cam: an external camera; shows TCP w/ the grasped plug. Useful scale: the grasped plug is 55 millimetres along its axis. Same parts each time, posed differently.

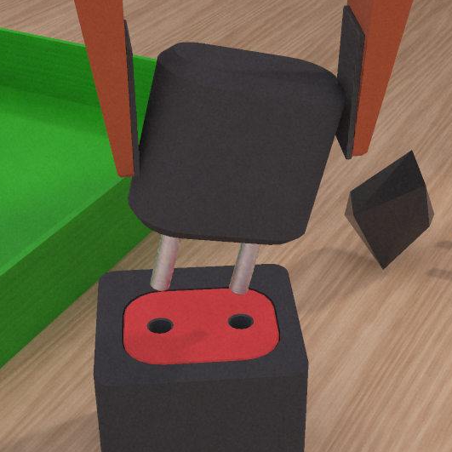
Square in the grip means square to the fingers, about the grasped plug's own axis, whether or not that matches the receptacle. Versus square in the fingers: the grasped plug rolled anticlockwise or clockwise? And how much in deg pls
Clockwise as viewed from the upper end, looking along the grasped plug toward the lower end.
7° anticlockwise
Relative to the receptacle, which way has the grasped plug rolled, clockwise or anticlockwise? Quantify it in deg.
12° anticlockwise
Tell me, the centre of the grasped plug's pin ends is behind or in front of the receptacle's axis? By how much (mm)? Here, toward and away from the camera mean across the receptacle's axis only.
1.9 mm in front
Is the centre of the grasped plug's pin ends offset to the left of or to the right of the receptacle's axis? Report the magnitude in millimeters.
0.2 mm left

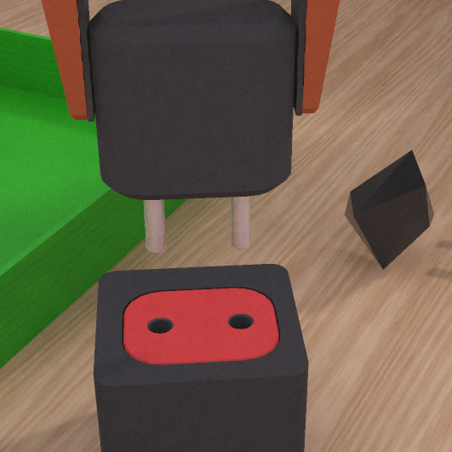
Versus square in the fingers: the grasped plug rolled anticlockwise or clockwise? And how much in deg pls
0°
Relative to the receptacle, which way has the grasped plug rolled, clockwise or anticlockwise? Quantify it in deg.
0°
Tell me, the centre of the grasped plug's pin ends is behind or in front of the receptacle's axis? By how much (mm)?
0.0 mm
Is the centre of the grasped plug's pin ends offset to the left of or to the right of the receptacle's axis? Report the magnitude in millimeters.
0.0 mm

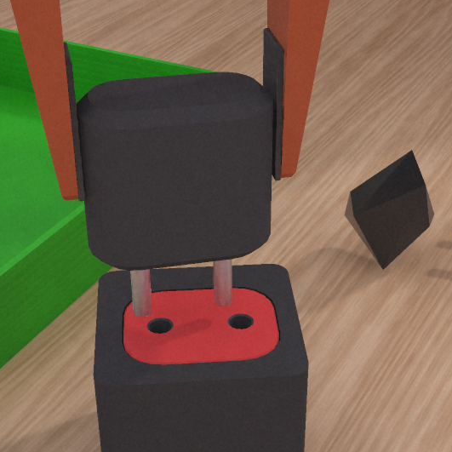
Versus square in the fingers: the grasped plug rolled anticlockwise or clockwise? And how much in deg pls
0°
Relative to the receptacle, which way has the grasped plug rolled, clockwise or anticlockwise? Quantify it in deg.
8° anticlockwise
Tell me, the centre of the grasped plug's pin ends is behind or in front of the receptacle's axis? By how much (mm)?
0.8 mm behind
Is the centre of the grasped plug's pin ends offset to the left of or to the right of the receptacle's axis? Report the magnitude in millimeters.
4.0 mm left

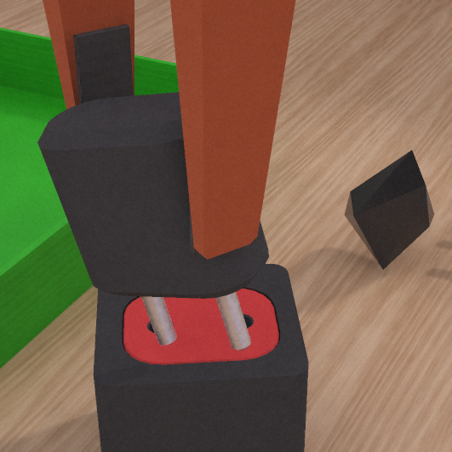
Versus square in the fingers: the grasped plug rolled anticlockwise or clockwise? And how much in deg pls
29° anticlockwise
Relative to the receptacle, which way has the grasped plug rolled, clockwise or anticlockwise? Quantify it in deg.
32° clockwise
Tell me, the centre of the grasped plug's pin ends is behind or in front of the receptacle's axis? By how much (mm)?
18.1 mm in front
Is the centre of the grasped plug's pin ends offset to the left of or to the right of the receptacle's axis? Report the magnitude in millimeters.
0.7 mm right

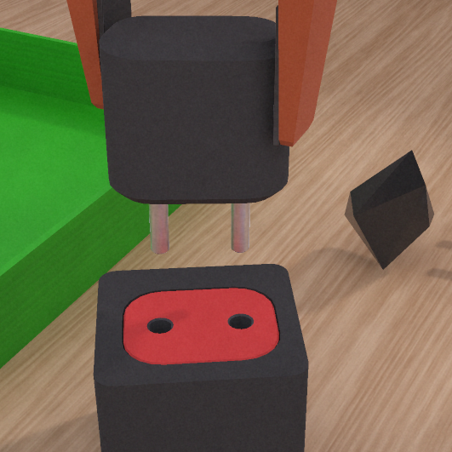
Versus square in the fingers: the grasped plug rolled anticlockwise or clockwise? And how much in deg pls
26° anticlockwise
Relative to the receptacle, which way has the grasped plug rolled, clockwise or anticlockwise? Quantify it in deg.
2° clockwise
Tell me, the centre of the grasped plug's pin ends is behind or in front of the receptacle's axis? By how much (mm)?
11.4 mm behind
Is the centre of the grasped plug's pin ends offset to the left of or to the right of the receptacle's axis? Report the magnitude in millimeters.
0.3 mm right

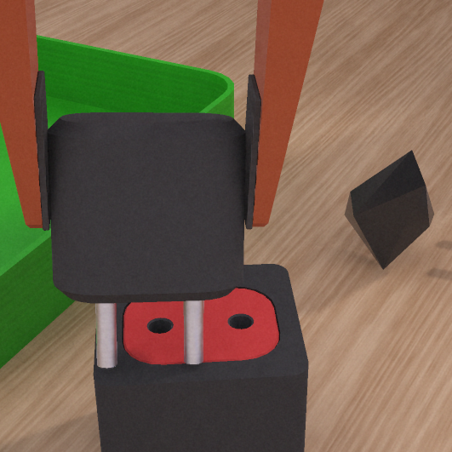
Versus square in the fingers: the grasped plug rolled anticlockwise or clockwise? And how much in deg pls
1° anticlockwise
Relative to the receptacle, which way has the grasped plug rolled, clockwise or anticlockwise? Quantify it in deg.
3° anticlockwise
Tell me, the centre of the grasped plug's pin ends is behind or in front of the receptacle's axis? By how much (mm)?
15.9 mm in front
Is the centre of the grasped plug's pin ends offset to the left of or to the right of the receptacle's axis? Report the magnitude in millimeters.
11.7 mm left

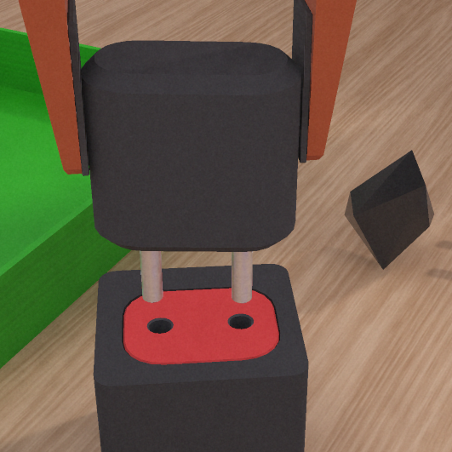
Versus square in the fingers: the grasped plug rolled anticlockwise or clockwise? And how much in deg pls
8° clockwise
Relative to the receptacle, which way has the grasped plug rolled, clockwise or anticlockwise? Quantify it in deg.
5° clockwise
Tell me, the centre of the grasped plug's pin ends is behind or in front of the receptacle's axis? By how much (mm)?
15.1 mm in front
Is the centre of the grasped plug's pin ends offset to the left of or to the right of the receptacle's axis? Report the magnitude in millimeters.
0.6 mm left

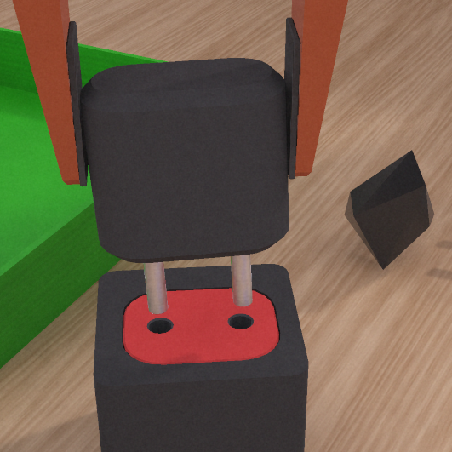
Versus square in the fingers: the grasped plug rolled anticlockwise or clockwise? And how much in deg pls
0°
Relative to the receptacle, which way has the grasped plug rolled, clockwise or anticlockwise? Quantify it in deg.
0°
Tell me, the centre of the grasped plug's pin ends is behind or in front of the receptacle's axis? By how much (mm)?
7.5 mm in front
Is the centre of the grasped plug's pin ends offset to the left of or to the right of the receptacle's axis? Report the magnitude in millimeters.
0.2 mm right
